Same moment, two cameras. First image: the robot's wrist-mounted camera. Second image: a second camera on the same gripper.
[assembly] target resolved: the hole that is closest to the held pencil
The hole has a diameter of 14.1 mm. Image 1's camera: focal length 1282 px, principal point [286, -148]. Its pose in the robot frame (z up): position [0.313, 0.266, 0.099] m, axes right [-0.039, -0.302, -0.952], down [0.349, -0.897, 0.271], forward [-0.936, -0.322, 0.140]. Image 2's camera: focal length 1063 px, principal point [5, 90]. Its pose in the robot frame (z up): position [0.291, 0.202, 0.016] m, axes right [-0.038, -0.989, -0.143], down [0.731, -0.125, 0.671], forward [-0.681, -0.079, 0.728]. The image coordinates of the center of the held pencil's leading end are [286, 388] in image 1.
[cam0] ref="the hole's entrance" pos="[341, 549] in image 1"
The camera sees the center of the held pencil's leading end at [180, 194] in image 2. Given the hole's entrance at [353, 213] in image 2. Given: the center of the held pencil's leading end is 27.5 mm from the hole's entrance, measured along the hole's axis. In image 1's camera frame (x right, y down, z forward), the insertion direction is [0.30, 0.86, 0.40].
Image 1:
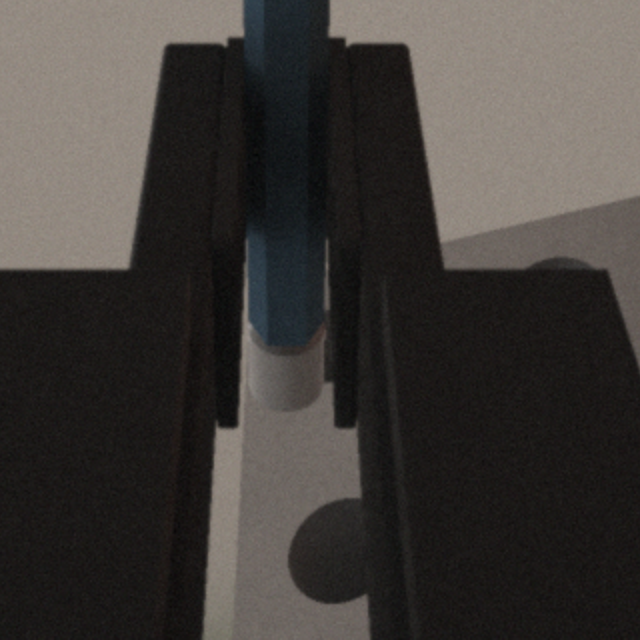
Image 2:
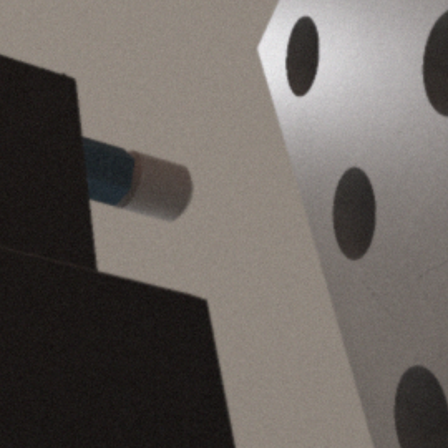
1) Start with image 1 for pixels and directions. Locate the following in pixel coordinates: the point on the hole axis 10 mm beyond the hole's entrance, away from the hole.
[318, 495]
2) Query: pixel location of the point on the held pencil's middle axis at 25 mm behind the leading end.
[286, 217]
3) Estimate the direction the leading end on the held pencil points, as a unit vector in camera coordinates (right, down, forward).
[0.00, 0.91, 0.41]
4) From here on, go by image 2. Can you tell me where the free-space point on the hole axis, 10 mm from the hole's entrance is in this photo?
[290, 210]
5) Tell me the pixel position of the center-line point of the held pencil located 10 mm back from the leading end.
[121, 178]
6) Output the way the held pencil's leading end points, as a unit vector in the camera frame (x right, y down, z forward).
[0.90, 0.28, 0.34]
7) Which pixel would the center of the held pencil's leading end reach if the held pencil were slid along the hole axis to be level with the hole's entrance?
[356, 203]
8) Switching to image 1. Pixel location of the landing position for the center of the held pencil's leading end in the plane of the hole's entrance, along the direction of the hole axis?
[353, 541]
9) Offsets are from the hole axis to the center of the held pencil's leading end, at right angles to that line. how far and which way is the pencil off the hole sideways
2 mm right
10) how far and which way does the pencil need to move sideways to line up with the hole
2 mm left
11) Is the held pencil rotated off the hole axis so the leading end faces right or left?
Left
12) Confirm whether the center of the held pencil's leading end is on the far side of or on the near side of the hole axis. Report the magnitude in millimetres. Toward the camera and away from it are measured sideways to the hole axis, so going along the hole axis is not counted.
0 mm
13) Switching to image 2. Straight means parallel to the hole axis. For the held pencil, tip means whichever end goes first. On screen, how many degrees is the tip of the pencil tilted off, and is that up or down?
11°, down
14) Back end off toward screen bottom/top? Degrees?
Toward screen top, 11°
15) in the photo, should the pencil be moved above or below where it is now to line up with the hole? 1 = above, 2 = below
2
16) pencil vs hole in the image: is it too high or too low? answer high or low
high
